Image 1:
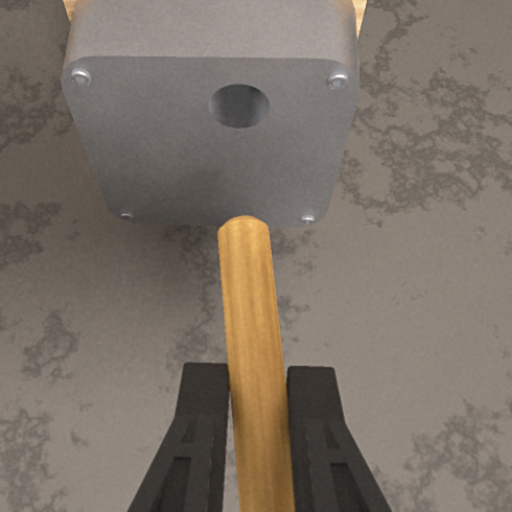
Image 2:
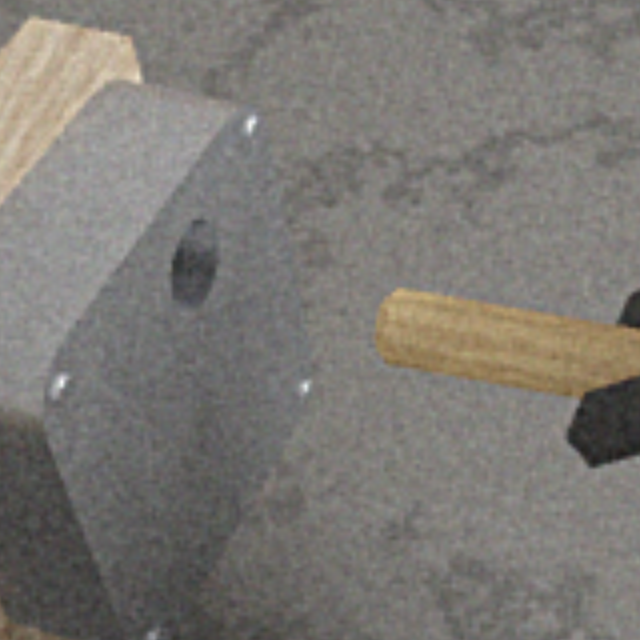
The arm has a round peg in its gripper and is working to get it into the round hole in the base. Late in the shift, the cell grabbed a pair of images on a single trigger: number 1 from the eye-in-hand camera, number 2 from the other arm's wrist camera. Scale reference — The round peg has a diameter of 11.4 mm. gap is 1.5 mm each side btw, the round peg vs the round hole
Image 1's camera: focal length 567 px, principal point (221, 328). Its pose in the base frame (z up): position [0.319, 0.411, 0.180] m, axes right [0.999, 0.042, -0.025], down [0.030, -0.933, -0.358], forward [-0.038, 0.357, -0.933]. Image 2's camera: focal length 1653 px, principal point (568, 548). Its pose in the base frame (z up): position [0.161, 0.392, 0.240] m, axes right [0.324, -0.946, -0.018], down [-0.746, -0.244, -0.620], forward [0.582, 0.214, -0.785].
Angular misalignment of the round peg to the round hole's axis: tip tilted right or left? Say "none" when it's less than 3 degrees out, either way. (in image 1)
Left
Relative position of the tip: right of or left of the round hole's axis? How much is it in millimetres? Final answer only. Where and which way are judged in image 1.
Right, 2 mm
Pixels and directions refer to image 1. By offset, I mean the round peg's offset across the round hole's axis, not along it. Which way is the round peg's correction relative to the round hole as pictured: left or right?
Left
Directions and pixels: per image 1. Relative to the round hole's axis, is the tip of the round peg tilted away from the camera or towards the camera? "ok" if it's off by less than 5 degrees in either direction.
ok
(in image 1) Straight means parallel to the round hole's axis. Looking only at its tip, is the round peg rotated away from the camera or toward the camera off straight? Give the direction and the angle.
Toward the camera, 2°
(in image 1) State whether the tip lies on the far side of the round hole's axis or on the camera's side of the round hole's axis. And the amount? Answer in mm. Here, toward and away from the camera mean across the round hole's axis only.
Far side, 5 mm
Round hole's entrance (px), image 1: (239, 107)
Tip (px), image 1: (242, 224)
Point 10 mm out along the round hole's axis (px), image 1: (237, 142)
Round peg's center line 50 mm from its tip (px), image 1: (264, 451)
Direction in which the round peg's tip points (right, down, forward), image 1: [-0.07, -0.95, 0.32]
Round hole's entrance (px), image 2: (195, 267)
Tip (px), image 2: (382, 324)
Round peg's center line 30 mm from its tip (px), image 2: (582, 359)
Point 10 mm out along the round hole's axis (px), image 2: (256, 281)
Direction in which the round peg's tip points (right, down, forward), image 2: [-0.98, -0.19, 0.11]
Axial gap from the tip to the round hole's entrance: 29 mm
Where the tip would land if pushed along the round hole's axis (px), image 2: (205, 283)
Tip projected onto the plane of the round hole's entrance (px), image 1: (245, 121)
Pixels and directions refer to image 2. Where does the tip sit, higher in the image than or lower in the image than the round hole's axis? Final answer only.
Lower
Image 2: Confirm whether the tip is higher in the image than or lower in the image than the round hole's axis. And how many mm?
Lower, 2 mm
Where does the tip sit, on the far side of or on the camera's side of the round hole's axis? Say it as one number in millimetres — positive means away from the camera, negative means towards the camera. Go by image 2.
4
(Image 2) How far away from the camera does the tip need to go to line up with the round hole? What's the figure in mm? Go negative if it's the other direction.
-4
